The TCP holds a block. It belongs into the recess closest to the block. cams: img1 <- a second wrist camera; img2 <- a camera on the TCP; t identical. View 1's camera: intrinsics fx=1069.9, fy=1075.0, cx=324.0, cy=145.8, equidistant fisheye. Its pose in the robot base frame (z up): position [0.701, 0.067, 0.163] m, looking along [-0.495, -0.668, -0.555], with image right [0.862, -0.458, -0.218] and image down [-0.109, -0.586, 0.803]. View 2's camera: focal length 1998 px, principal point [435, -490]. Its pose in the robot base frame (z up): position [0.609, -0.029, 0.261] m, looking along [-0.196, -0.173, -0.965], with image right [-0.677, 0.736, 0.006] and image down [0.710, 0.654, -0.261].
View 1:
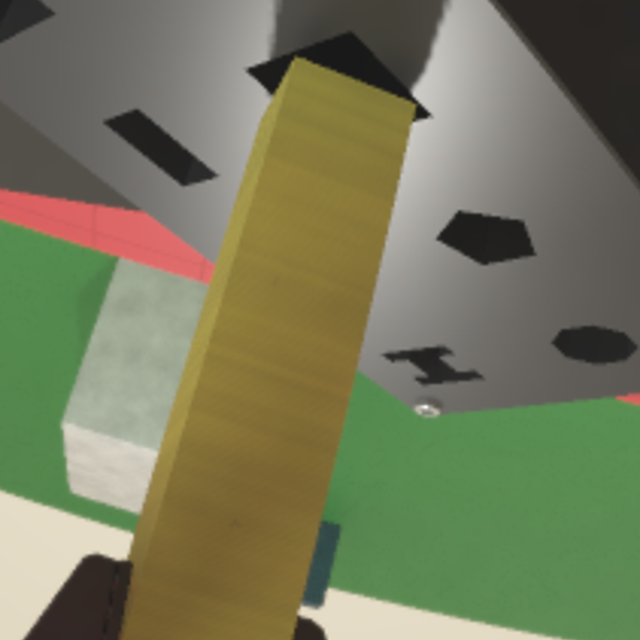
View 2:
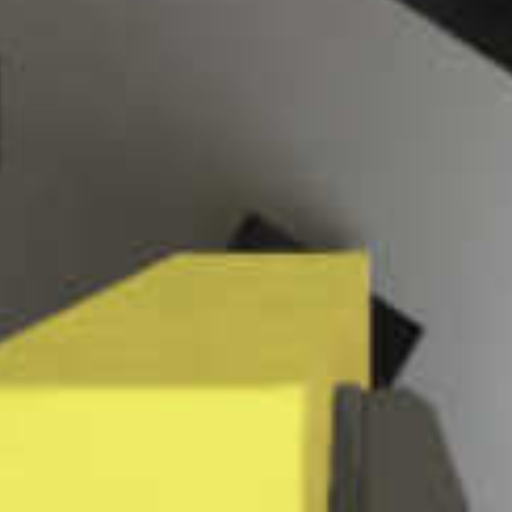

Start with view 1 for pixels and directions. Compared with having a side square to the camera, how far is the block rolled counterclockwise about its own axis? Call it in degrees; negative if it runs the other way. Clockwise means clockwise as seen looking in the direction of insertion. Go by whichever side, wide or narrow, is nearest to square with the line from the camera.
-10.6

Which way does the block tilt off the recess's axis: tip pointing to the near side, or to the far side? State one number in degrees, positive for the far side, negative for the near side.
-1.8

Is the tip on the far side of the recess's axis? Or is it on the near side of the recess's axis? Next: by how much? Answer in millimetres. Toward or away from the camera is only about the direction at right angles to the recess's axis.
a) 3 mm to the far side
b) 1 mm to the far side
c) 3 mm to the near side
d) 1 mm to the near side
b

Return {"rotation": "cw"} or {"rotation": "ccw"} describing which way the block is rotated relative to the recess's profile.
{"rotation": "ccw"}
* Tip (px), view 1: [335, 110]
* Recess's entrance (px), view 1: [338, 92]
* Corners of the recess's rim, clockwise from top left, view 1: [244, 69], [351, 30], [433, 116], [327, 146]
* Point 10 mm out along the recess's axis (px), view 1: [321, 156]
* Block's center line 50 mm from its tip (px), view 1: [233, 489]
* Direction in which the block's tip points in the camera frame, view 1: [0.22, -0.82, 0.53]
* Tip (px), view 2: [273, 357]
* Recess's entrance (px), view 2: [279, 365]
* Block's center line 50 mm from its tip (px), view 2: [207, 451]
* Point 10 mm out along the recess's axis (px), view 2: [271, 384]
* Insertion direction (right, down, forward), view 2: [-0.01, 0.26, 0.97]
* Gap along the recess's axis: 2 mm
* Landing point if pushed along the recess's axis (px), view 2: [274, 353]
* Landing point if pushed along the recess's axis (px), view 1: [339, 97]
